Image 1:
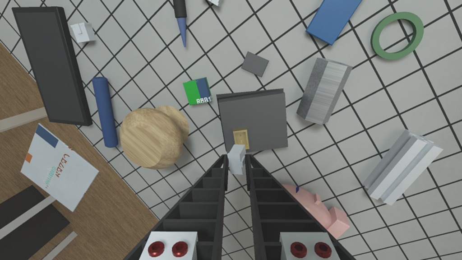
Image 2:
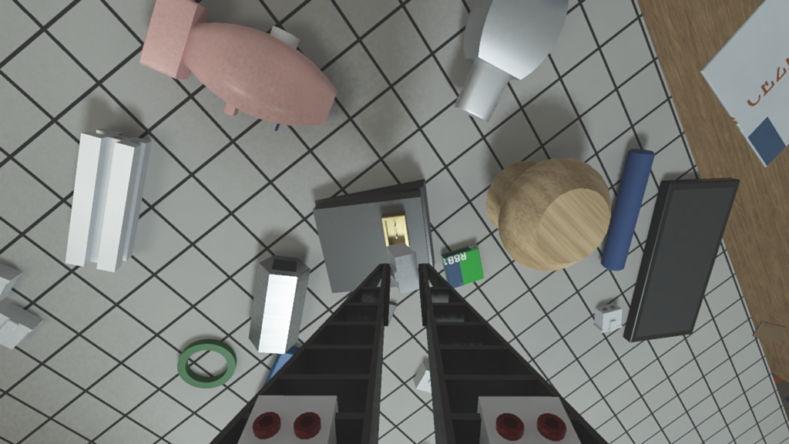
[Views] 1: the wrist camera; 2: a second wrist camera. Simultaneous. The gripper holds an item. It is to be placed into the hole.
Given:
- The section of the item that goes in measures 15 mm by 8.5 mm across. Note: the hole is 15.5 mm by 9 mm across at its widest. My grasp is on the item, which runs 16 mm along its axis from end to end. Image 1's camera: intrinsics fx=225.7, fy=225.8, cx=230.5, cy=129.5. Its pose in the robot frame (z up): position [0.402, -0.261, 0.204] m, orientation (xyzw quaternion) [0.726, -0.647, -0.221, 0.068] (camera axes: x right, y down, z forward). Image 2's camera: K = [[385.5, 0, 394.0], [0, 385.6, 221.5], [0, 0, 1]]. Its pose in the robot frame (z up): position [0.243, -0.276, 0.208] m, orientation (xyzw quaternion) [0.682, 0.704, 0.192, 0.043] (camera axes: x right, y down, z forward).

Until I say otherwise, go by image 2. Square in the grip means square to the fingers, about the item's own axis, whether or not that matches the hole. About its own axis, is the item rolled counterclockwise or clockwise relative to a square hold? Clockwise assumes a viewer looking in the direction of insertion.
counterclockwise

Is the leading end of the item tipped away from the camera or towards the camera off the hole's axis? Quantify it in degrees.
away, 7.5 degrees

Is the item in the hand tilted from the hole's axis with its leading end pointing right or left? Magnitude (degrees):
left, 17.8 degrees

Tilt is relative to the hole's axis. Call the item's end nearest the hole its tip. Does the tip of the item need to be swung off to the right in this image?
Yes.

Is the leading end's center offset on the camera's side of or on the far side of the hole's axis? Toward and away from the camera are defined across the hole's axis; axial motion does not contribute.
far side

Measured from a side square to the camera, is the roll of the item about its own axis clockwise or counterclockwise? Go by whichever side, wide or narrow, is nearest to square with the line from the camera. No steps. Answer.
clockwise

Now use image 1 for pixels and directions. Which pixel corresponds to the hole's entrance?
(241, 140)

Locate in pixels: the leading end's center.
(240, 152)

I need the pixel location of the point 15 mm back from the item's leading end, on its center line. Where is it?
(235, 163)

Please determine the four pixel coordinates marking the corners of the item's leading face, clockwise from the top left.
(234, 144), (244, 144), (247, 161), (236, 160)

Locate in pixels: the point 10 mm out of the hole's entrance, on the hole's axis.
(242, 145)

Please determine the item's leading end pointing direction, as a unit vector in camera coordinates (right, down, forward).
[0.29, -0.43, 0.85]

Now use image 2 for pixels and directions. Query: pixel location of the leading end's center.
(397, 259)

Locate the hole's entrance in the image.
(395, 233)

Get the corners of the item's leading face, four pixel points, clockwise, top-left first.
(385, 246), (404, 241), (408, 272), (390, 276)

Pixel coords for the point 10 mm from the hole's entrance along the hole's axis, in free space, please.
(394, 241)

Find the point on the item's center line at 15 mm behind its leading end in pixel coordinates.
(407, 272)

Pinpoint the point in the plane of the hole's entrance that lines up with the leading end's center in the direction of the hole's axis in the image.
(399, 235)

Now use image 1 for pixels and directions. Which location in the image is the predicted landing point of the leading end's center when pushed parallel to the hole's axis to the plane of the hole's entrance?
(238, 139)

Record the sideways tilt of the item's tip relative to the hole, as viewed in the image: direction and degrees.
Right, 19.0°
